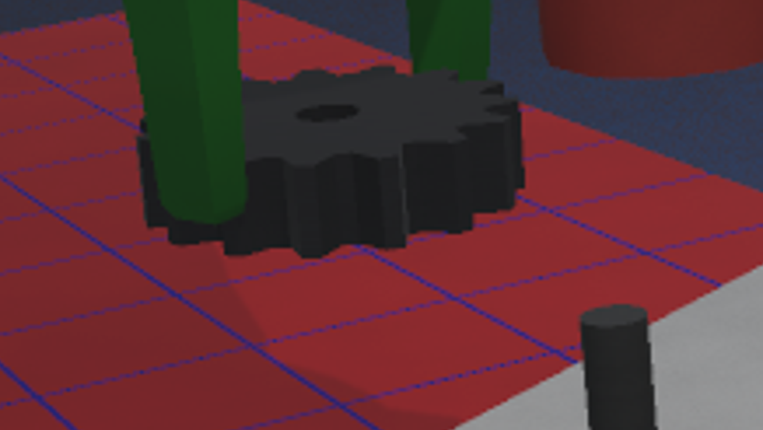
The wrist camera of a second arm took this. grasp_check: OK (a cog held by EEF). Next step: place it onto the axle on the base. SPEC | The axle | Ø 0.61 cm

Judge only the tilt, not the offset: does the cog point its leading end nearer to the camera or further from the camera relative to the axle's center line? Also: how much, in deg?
further, 1 degree
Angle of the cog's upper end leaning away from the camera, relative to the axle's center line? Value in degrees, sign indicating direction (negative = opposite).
-1
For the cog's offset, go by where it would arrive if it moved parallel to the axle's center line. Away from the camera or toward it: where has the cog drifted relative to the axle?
Away from it
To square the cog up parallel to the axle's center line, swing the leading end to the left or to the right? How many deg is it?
right, 2 degrees
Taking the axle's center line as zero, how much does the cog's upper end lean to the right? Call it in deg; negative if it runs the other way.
2
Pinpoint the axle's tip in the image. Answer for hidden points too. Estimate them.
(613, 315)
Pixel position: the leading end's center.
(334, 199)
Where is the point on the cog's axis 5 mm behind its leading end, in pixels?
(330, 152)
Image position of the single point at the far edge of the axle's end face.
(610, 305)
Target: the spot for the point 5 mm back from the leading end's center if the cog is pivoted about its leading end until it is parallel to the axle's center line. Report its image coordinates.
(329, 151)
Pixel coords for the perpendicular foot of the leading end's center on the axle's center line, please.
(610, 280)
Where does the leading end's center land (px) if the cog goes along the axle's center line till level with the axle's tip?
(338, 230)
